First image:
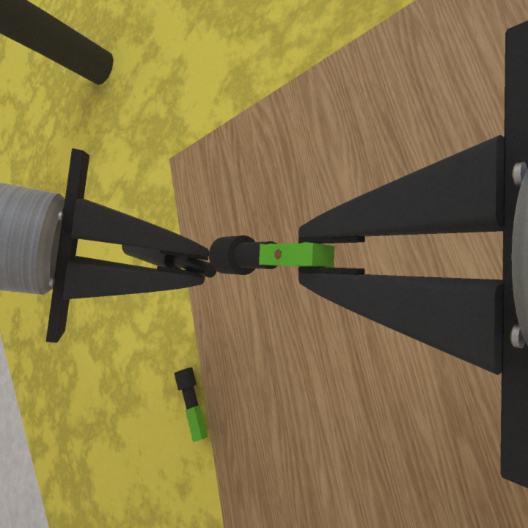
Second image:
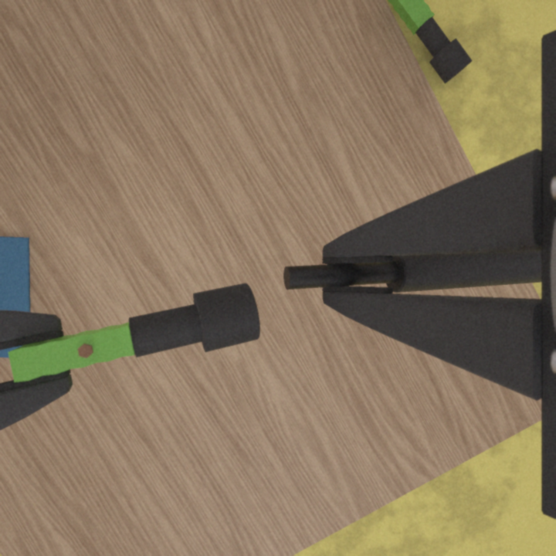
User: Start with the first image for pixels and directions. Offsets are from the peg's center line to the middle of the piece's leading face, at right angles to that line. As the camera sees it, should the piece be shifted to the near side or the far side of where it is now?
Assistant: the far side

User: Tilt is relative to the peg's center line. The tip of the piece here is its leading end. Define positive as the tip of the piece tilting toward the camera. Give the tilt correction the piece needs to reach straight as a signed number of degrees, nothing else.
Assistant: 4

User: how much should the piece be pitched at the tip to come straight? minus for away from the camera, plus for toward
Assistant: +4°

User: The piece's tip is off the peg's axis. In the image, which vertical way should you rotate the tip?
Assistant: Up

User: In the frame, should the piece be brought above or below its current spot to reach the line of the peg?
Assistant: Below

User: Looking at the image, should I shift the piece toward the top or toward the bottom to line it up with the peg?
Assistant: Shift it toward the bottom of the image.

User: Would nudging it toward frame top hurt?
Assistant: Yes
